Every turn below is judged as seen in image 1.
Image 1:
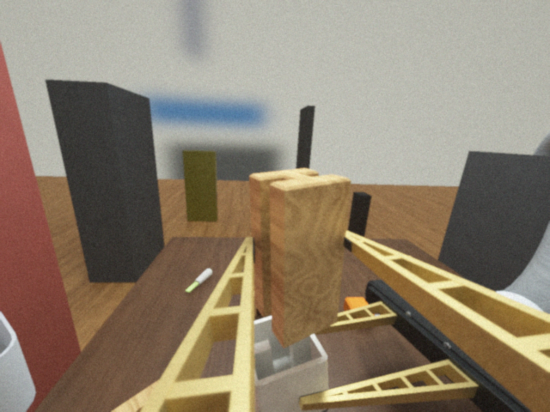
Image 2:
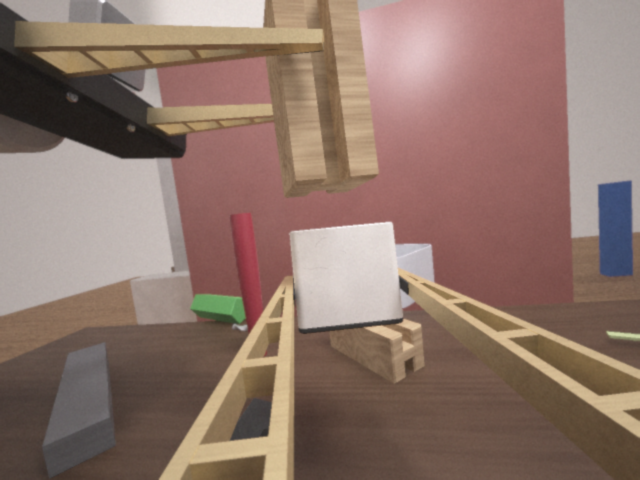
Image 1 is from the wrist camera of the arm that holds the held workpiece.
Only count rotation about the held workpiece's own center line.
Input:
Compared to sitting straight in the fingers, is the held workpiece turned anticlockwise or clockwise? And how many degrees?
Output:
Anticlockwise, 23 degrees
